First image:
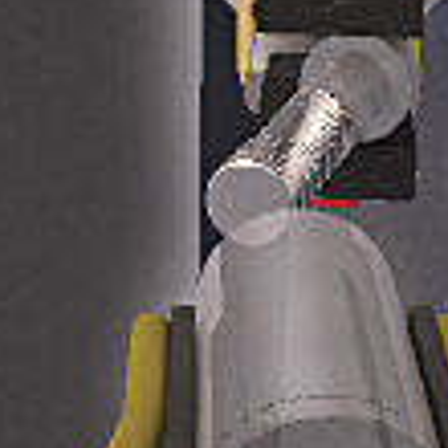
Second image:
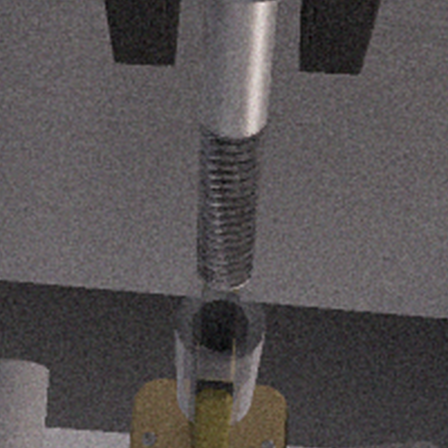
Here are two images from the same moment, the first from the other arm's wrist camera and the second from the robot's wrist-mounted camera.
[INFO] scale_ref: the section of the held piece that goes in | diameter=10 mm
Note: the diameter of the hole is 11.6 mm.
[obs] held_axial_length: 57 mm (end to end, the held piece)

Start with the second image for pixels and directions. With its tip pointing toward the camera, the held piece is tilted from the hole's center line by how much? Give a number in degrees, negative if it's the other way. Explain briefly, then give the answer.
If it were straight, the held piece would be seen about 30° from end-on
It's seen about 48° from end-on
Its tail end leans 48 - 30 = 18° away from the camera, so its tip points toward the camera
So: +18
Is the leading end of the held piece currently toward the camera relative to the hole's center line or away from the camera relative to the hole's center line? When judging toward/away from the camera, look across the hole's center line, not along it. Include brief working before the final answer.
The second image: tip at (224, 272), hole at (220, 321)
The first image: tip at (248, 204), hole at (296, 302)
Let g be the gap along the axis, d the offset away from the second image's camera, and s the offset to the right in the second image
s ≈ -0.1 mm
In the second image it looks 8.4 mm out along the axis: 0.45 g + 0.89 d = 8.4
In the first image it looks -3.7 mm across the axis (right is positive): 0.99 d + 0.12 s = -3.7
Solving: g = 26.0 mm, d = -3.7 mm
So: Toward
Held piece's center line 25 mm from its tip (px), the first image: (308, 138)
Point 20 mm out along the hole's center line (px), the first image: (285, 222)
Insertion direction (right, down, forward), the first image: [0.00, 0.45, -0.89]
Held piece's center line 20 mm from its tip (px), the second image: (230, 171)
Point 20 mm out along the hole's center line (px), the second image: (225, 270)
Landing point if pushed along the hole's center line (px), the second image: (218, 338)
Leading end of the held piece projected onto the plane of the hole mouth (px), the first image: (255, 304)
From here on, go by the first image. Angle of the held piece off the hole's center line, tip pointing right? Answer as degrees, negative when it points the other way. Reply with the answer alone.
-18
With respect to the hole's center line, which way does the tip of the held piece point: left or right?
Left
